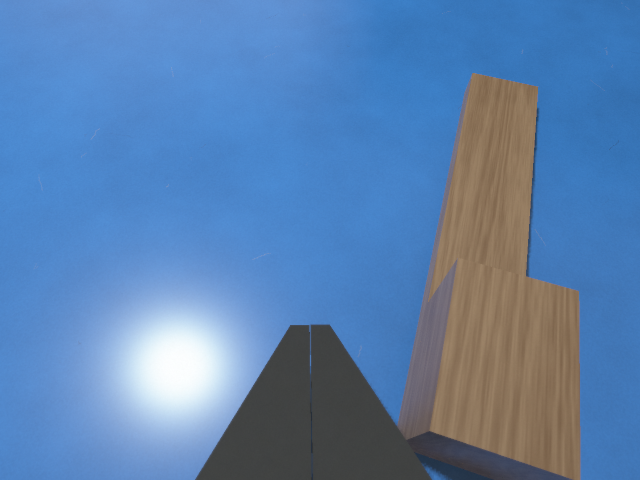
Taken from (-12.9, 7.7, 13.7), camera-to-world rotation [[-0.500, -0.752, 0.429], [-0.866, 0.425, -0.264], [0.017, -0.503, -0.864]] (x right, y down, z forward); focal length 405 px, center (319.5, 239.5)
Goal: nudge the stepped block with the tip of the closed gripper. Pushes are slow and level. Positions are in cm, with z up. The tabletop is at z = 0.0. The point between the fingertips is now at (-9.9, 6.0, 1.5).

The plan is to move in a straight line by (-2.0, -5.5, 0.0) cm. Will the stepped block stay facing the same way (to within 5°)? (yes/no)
no
